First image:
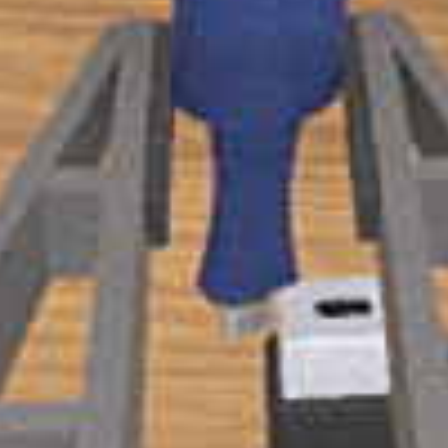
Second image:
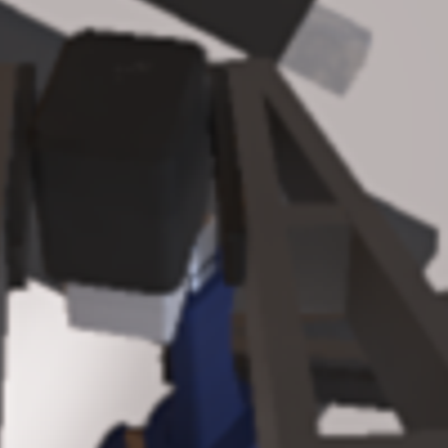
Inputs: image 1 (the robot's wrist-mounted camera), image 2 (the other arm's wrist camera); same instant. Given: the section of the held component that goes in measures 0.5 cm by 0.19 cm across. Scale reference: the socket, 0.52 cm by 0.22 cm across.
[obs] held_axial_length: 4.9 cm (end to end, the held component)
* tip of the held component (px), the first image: (245, 328)
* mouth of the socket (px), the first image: (343, 307)
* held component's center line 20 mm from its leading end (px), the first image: (253, 158)
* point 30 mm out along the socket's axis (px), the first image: (345, 41)
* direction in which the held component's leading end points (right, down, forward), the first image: [-0.06, 0.82, 0.57]
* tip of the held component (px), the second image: (194, 227)
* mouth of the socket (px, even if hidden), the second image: (133, 287)
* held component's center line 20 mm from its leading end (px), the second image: (202, 374)
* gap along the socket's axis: 1.1 mm
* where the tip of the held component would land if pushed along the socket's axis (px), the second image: (194, 219)
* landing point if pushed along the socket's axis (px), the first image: (245, 337)
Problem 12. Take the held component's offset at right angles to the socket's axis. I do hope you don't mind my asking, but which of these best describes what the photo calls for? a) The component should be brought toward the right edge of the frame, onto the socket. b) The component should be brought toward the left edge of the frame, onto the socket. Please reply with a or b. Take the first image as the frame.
a
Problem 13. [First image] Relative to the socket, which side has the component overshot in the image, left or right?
Left
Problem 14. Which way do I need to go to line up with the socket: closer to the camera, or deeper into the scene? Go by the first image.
Deeper into the scene.
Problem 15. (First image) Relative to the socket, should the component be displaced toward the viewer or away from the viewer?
Away from the viewer
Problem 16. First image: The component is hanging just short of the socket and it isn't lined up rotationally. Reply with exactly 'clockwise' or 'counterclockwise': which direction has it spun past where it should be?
counterclockwise
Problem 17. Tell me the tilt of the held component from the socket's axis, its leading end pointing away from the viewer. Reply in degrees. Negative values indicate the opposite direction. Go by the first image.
1
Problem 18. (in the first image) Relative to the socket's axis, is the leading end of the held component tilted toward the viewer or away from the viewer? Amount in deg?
1° away
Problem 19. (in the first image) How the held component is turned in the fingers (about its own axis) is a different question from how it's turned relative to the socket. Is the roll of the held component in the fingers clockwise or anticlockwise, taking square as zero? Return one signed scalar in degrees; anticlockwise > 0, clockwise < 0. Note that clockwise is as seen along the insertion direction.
25
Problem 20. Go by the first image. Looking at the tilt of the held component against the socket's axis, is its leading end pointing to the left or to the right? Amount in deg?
4° left
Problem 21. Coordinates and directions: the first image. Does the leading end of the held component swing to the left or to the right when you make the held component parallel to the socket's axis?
right
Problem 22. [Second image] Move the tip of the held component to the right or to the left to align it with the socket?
left
